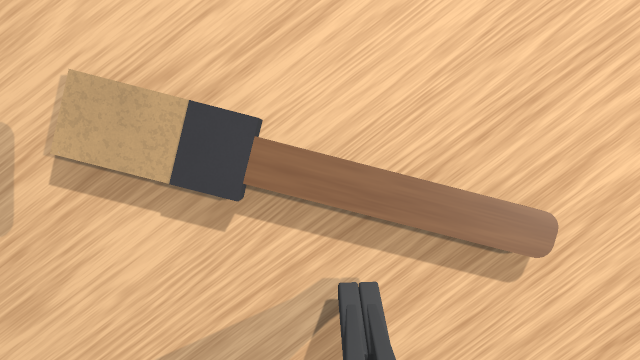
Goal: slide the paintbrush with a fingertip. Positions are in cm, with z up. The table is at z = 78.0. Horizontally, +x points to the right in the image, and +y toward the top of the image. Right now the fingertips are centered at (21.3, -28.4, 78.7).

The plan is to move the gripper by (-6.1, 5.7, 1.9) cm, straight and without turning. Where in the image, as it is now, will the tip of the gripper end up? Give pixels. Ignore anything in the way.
(183, 143)

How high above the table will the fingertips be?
2.6 cm

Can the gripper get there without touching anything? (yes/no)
yes
